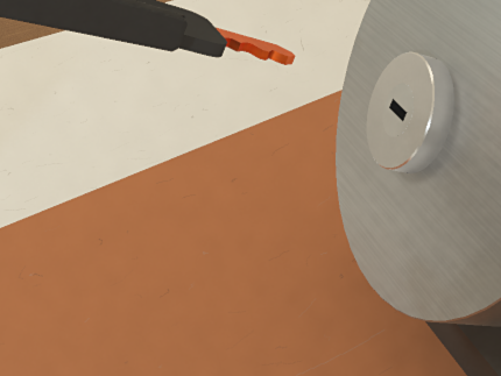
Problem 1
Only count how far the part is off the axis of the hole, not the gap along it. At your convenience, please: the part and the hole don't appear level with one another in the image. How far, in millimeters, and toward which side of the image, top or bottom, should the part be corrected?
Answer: Toward the bottom, 6 mm
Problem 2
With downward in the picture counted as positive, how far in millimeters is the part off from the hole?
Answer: -6 mm
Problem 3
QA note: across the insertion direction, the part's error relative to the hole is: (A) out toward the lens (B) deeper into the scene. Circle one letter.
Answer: B
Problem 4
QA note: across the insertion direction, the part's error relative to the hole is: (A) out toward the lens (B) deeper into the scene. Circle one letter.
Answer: B
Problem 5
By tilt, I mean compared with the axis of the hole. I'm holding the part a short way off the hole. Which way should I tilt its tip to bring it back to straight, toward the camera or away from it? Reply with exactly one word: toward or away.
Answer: toward
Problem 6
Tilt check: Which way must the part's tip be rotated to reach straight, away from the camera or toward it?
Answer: The tip must be rotated 2° toward the camera.
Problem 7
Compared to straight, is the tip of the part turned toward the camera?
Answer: No
